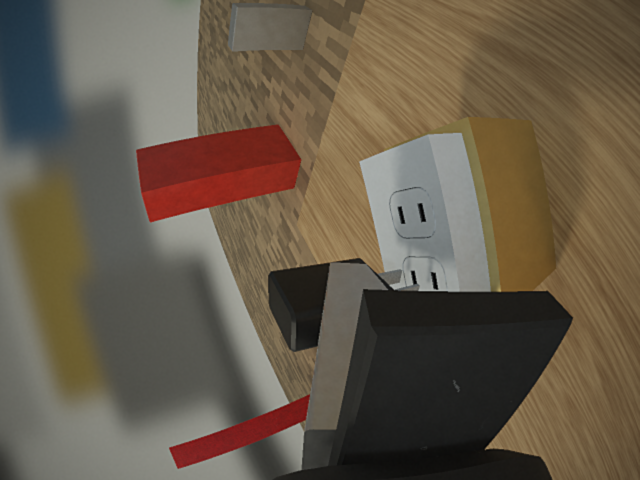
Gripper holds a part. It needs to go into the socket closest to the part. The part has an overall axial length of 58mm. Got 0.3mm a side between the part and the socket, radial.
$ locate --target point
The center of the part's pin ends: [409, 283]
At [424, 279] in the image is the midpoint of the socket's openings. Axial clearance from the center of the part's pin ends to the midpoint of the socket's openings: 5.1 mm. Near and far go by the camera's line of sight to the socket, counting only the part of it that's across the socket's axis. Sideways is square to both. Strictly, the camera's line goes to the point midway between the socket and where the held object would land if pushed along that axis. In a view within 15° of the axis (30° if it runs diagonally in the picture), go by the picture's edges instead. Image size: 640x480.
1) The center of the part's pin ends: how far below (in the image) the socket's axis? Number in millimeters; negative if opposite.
-2

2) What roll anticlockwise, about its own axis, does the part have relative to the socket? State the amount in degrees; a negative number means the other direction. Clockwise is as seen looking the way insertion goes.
-25

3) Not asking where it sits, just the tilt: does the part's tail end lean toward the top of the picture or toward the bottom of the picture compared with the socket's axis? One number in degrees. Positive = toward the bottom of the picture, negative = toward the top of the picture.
-9

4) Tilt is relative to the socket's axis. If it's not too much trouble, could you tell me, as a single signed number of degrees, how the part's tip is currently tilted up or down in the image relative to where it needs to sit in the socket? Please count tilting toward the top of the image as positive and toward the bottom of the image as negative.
-9°

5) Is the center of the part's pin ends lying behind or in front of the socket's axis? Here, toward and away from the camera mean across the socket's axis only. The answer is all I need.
behind

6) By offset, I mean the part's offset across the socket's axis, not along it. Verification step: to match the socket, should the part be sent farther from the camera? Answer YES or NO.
NO

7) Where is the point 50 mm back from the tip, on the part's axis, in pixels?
[300, 306]

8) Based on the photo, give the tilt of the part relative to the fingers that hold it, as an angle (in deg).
67°

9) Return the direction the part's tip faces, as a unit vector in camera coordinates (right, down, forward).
[0.92, -0.11, 0.39]

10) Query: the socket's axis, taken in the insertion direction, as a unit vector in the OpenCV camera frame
[0.86, -0.25, 0.43]

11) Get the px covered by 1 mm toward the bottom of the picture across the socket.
2.3

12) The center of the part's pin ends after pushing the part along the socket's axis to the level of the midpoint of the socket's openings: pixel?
[417, 279]
